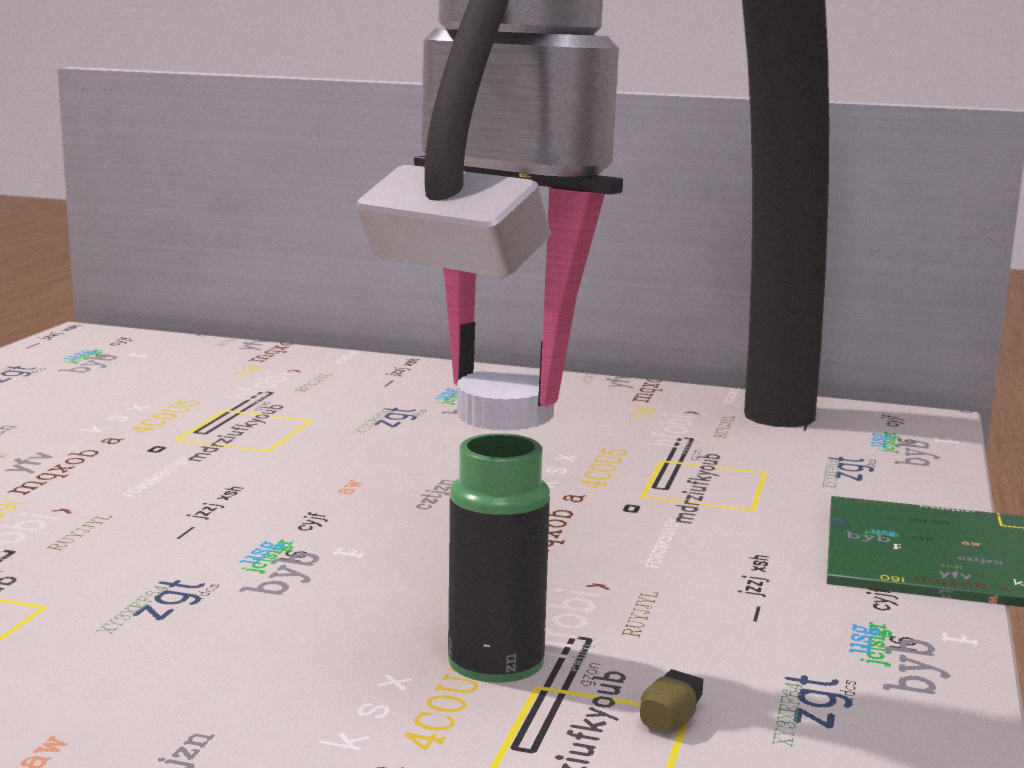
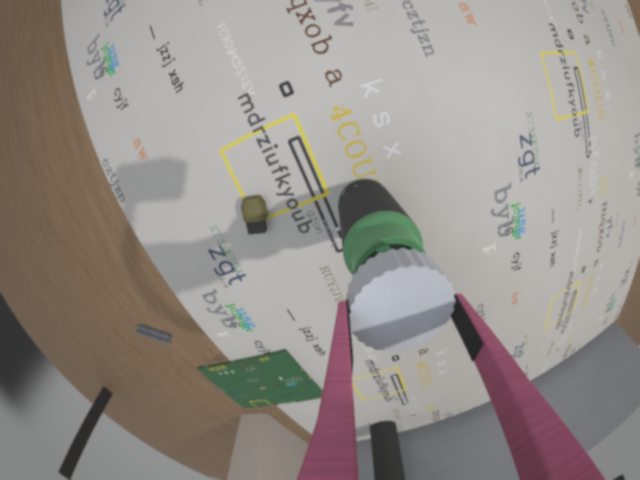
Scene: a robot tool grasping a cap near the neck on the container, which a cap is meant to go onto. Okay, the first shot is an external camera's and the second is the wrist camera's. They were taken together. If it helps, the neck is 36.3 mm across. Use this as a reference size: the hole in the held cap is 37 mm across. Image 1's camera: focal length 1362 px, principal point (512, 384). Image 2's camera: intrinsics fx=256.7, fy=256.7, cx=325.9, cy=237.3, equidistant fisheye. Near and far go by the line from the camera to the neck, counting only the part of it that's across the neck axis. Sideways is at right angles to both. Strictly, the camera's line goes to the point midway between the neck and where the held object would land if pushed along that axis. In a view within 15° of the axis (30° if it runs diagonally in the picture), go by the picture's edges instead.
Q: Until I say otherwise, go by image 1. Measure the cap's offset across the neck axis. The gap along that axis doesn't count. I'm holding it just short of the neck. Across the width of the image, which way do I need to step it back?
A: To the left.
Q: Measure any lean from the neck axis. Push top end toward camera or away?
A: away
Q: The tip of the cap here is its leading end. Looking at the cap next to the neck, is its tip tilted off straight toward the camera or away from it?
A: Its tip is tilted off away from the camera.
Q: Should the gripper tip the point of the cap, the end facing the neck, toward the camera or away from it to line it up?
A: Toward the camera
